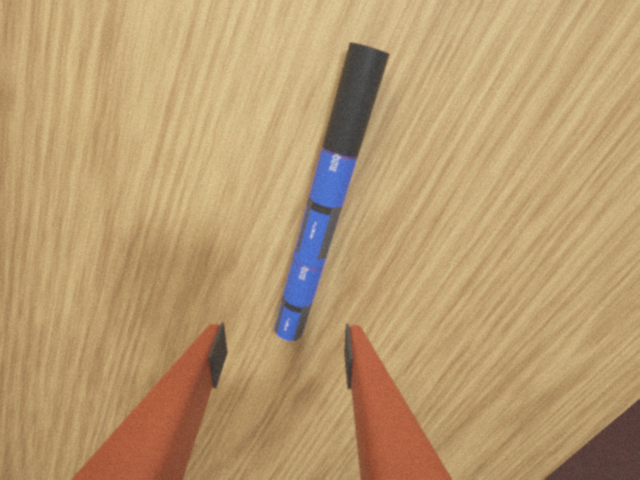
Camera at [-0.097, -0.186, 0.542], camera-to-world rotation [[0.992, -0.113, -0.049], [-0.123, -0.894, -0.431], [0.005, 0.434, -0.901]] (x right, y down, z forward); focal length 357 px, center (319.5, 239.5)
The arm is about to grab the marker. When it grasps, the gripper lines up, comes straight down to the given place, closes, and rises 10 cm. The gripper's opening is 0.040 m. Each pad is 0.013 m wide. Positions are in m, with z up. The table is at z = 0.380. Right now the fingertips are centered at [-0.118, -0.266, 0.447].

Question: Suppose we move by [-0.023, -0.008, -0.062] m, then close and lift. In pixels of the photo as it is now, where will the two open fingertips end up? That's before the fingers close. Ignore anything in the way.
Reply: [213, 272] and [292, 272]

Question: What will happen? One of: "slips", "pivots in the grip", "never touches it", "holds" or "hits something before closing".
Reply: hits something before closing

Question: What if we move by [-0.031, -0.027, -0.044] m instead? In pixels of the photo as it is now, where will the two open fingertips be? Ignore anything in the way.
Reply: [196, 324] and [279, 325]

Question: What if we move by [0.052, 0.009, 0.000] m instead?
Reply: [377, 300] and [502, 302]

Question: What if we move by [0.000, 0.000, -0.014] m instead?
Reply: [235, 311] and [342, 312]
